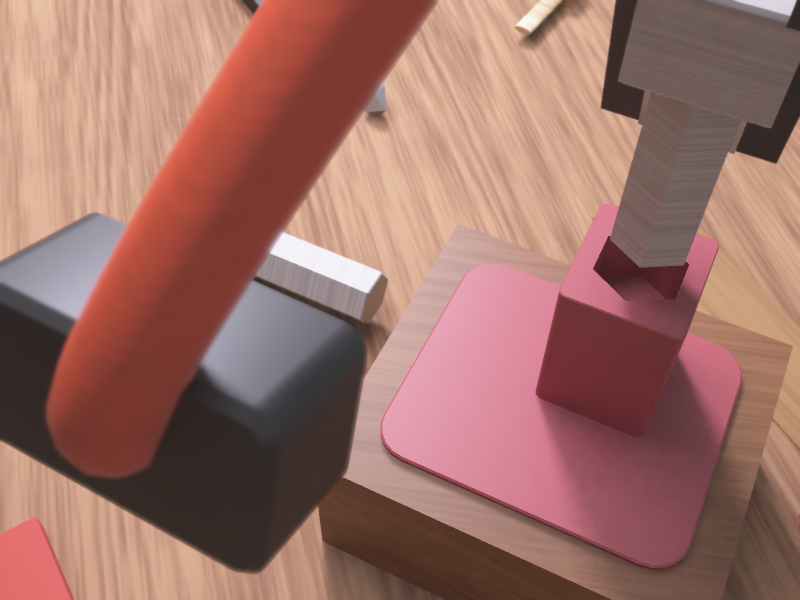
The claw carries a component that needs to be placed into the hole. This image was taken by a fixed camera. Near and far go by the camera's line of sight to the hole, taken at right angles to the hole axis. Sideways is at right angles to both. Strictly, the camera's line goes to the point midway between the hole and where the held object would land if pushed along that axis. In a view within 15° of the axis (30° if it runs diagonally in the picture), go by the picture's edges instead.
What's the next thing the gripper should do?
It's lined up and straight, so guide it straight in.
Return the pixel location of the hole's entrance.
(641, 266)
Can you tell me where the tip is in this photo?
(652, 238)
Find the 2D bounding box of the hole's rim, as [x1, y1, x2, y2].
[594, 234, 687, 301]
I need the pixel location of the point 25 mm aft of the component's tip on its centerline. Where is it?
(673, 174)
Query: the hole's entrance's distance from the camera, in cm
28.1 cm
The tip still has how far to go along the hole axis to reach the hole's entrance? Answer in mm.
11.3 mm
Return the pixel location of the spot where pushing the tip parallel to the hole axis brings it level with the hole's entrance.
(643, 264)
